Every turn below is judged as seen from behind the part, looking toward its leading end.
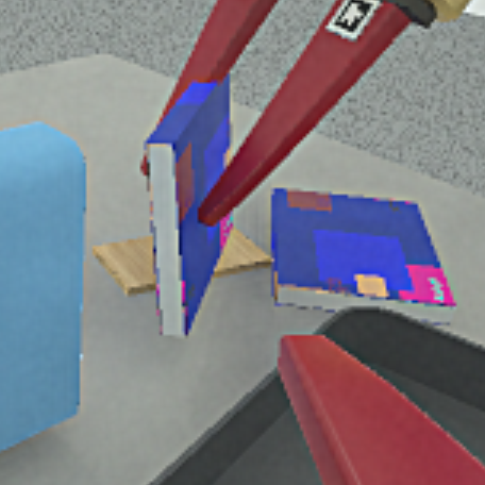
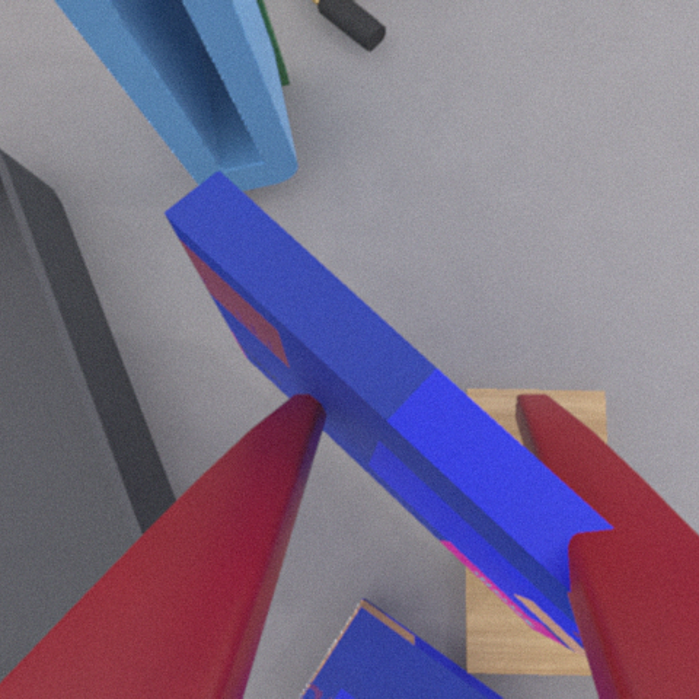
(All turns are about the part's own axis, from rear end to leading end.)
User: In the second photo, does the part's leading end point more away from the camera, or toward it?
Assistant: Away

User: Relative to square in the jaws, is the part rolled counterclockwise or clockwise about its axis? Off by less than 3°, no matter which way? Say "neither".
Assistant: Clockwise

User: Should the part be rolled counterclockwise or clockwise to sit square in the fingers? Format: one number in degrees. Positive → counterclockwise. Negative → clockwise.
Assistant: 10.8
